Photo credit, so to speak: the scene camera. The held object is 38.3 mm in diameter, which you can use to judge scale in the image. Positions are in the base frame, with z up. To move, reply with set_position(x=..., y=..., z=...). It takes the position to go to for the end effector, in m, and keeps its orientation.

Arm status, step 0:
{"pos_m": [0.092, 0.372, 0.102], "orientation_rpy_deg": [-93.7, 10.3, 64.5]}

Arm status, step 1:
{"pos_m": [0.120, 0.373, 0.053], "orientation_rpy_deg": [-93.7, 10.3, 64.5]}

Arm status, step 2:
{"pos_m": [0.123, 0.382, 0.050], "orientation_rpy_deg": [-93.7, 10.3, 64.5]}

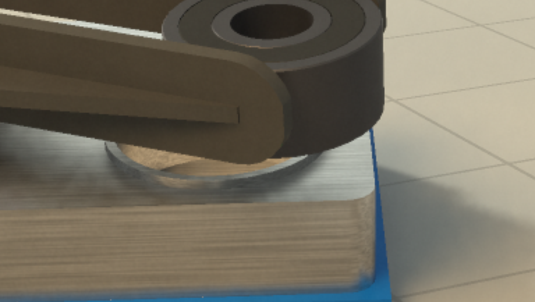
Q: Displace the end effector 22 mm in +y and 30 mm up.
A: set_position(x=0.123, y=0.404, z=0.080)

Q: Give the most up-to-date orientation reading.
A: [-93.7, 10.3, 64.5]

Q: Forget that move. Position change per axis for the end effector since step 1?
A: [0.003, 0.009, -0.003]
